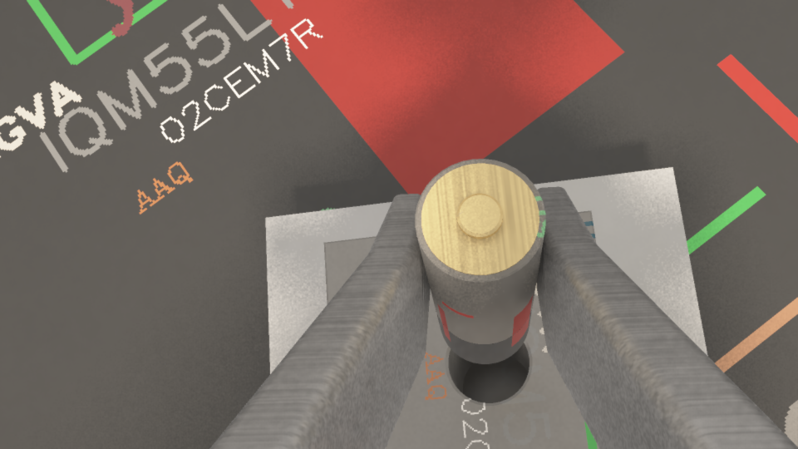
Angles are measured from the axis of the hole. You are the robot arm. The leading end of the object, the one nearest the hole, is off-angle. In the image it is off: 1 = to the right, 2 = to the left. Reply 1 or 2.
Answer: 2
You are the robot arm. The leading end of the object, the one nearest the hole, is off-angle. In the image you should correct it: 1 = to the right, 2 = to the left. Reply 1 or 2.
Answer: 1
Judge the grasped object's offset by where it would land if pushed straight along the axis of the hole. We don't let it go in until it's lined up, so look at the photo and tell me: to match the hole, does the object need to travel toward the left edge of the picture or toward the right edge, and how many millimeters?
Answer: Toward the left edge, 1.5 mm
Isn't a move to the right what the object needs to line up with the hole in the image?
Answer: No
